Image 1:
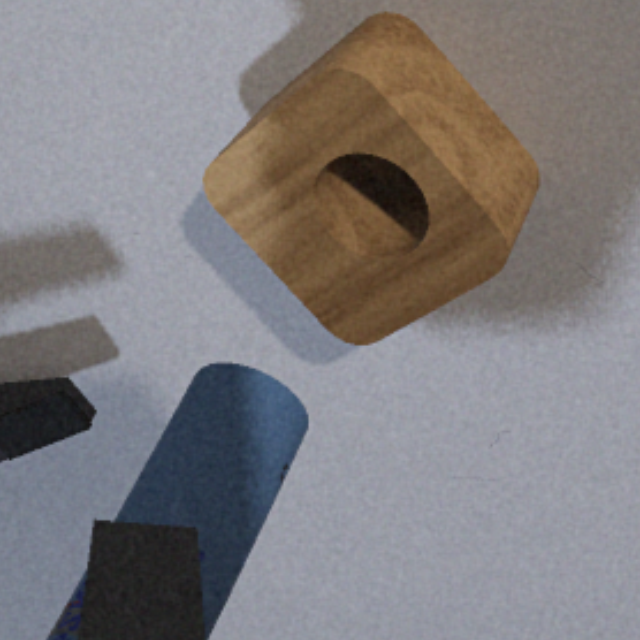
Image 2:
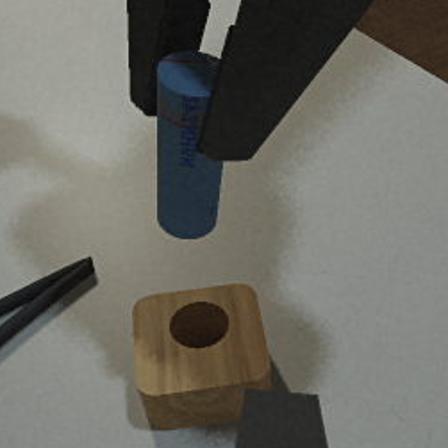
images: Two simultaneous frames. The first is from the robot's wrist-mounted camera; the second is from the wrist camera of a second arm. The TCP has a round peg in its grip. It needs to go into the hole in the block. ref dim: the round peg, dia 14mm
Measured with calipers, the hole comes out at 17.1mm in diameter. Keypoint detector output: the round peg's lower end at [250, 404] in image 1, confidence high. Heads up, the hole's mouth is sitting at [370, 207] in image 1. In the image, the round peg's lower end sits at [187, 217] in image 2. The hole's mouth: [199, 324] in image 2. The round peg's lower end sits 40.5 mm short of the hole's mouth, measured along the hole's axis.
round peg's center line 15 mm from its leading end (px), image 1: [195, 512]
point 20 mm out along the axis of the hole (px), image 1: [314, 291]
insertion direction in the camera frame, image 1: [0.49, -0.52, 0.70]
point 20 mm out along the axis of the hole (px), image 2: [191, 277]
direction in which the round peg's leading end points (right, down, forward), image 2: [-0.14, 0.56, 0.81]
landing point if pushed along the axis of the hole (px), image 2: [203, 323]
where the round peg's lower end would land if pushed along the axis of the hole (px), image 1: [376, 213]
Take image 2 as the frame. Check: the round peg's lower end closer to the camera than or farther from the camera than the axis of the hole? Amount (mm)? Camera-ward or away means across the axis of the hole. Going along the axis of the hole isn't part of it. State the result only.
0.0 mm
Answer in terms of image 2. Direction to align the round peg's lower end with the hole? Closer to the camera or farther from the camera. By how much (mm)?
0.0 mm
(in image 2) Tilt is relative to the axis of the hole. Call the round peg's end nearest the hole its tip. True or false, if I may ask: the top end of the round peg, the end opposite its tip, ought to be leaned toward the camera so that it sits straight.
False
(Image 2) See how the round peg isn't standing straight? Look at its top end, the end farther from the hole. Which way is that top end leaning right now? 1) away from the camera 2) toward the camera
2
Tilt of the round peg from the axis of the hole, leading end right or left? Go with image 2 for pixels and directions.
left
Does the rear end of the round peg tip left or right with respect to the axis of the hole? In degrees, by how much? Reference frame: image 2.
right, 8°
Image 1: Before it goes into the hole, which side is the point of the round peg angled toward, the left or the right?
It's angled toward the left.
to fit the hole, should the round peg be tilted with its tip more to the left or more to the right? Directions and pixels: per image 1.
right
